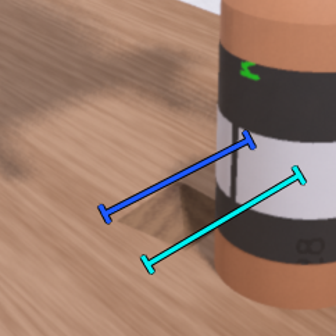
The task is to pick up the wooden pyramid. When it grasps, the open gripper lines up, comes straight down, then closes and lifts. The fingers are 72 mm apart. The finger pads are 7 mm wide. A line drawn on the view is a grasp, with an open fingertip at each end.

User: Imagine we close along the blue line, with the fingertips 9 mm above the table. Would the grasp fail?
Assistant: Yes
